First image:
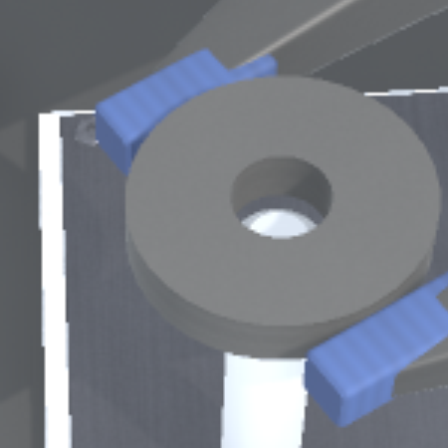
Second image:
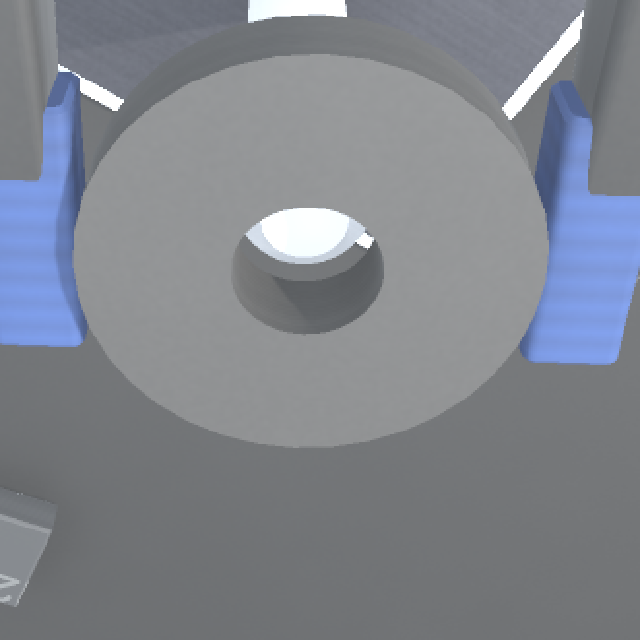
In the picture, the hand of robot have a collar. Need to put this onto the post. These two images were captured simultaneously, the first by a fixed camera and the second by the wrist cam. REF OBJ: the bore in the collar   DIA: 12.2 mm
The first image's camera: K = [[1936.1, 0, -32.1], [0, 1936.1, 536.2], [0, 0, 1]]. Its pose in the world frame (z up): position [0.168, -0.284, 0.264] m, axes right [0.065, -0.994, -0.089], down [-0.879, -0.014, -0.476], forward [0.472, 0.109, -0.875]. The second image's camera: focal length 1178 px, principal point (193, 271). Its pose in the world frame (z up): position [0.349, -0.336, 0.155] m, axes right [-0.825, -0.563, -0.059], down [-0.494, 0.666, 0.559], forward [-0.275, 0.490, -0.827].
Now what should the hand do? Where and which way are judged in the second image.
It's lined up and straight, so push it straight on.
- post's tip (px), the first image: (278, 235)
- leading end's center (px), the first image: (278, 234)
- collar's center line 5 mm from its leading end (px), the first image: (280, 209)
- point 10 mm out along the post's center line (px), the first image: (282, 184)
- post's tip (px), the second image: (304, 220)
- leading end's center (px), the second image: (305, 222)
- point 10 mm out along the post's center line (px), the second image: (307, 288)
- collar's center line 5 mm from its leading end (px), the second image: (306, 255)
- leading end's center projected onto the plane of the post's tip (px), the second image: (304, 220)
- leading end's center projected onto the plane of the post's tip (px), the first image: (278, 236)
